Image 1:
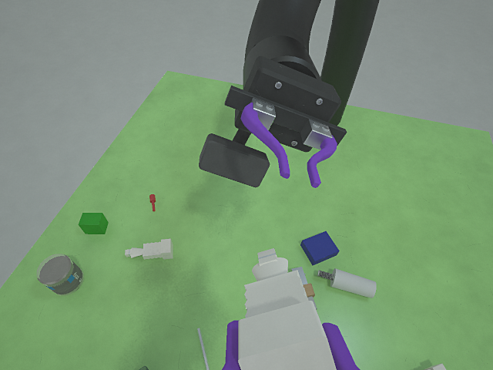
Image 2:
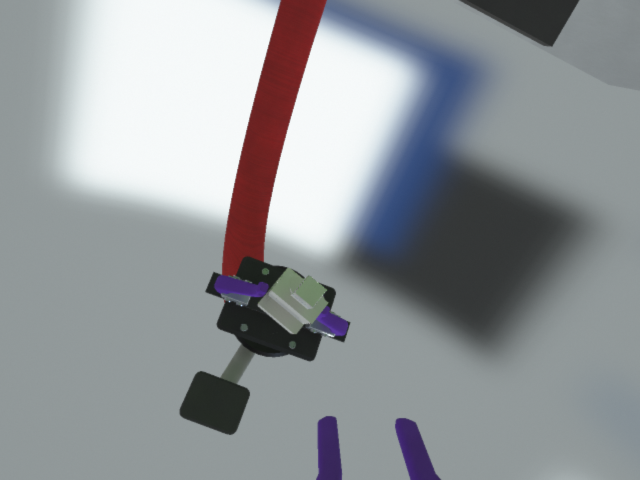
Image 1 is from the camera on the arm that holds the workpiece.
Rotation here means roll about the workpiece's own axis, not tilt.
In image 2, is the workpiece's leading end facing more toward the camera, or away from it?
Toward

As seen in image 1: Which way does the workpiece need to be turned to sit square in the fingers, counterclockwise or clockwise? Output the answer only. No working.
Clockwise

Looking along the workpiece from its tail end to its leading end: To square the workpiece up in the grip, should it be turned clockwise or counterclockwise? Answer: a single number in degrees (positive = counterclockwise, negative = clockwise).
-19.5

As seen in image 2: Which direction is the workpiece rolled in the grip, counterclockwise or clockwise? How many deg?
Clockwise, 19.5°

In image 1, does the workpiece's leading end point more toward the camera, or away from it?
Away
